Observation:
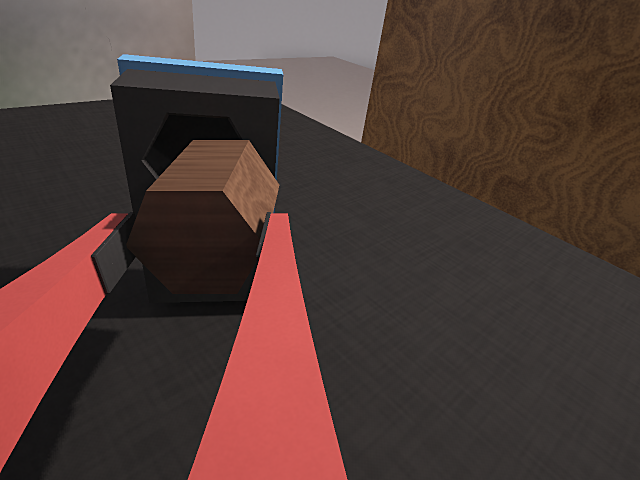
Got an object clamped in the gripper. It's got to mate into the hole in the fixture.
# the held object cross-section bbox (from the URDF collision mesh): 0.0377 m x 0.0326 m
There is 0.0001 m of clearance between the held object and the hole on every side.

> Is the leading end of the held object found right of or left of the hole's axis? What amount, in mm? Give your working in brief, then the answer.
Leading end at (227, 184), hole at (201, 163)
Gap along the axis ≈ 6.0 mm
Pushed straight in, it lands at (227, 177)
Its miss has a component of 28.1 px right
Scale that way ≈ 2.85 px/mm
Offset = 28.1 / 2.85 = 9.9 mm
=> right, 9.9 mm
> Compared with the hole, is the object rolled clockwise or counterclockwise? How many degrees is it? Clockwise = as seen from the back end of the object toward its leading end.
counterclockwise, 7°
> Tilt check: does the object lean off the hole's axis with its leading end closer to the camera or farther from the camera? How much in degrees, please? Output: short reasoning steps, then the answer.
Leading end at (227, 184)
30 mm back along its center line: (205, 226)
If it were straight, that would be at (223, 231)
The difference has a component of 2.6 px closer to the camera
At about 2.8 px/mm, that's 2.6 / 2.8 = 0.9 mm
Its back end leans asin(0.9 / 30) = 2° that way, so its leading end points farther from the camera
=> farther, 2°
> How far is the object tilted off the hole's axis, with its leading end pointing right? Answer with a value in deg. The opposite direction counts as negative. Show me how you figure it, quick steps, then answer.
Leading end at (227, 184)
30 mm back along its center line: (205, 226)
If it were straight, that would be at (223, 231)
The difference has a component of 18.2 px left
At about 3.51 px/mm, that's 18.2 / 3.51 = 5.2 mm
Its back end leans asin(5.2 / 30) = 10° that way, so its leading end points right
=> 10
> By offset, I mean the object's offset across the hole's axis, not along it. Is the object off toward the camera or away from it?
away
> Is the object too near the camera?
No
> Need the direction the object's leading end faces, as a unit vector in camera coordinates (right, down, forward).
[0.00, -0.52, 0.85]
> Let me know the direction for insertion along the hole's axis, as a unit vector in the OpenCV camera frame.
[-0.16, -0.58, 0.80]
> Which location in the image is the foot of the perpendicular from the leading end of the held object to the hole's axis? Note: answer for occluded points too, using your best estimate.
(199, 170)
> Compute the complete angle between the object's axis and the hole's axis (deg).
10°
